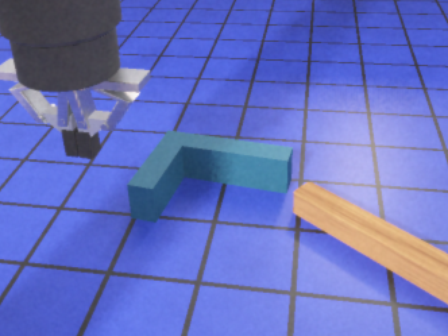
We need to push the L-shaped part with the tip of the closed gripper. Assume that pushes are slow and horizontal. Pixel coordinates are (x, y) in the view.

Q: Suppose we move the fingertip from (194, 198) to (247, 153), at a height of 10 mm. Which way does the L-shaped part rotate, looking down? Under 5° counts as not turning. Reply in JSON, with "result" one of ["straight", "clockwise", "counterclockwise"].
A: {"result": "counterclockwise"}
